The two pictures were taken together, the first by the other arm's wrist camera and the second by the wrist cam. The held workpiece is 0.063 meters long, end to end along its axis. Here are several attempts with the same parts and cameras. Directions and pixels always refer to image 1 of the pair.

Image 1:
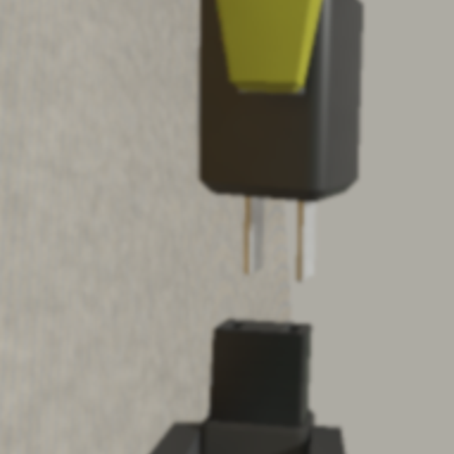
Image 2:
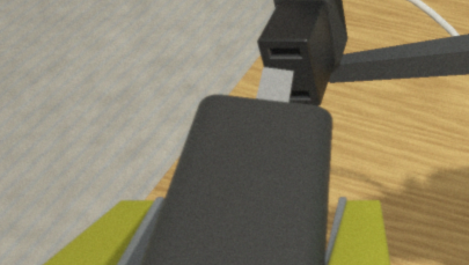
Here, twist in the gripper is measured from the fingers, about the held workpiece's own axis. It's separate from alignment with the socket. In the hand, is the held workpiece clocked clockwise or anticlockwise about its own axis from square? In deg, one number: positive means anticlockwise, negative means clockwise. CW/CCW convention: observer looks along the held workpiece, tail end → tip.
-16
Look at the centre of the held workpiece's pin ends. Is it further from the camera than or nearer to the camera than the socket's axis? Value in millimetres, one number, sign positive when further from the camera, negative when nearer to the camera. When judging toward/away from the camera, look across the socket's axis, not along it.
-0.7
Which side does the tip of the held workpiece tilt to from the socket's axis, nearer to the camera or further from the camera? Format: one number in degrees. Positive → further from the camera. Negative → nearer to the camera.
8
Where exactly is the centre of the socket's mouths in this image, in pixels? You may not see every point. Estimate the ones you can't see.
(264, 325)
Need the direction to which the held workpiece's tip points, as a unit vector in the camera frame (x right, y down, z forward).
[-0.03, 0.99, 0.11]

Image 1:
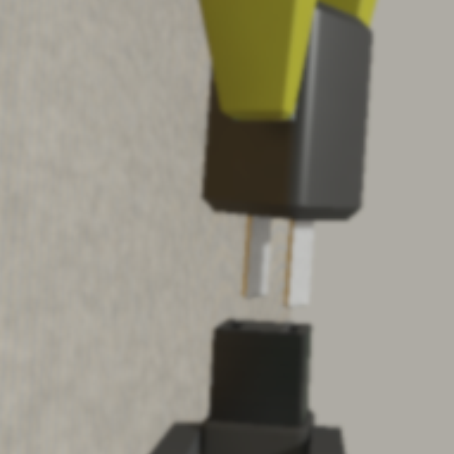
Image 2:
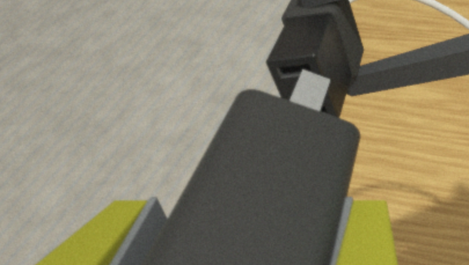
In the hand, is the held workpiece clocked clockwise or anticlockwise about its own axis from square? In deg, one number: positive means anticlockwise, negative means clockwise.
-25
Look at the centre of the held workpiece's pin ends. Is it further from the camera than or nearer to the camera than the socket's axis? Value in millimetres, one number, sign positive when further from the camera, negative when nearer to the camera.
-3.8
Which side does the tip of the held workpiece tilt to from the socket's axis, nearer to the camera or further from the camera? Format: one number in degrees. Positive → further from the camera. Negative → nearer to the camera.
1
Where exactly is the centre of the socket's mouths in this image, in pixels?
(264, 325)
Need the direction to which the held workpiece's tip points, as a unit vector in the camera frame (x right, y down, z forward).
[-0.07, 1.00, -0.03]

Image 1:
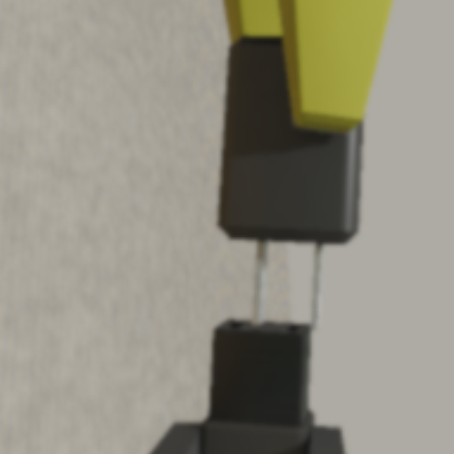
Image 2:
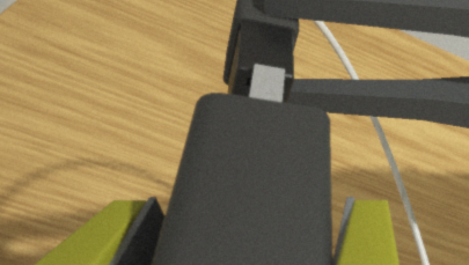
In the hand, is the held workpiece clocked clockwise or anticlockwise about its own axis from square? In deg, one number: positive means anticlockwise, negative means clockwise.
-21
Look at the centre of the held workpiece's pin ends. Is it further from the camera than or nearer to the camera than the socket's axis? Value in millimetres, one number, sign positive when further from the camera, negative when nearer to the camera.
-1.4
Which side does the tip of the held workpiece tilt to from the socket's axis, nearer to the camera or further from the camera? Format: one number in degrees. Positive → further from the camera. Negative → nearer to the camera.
-3
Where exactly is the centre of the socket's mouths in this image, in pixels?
(264, 325)
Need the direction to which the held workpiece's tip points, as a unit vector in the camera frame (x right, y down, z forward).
[-0.05, 0.99, -0.09]
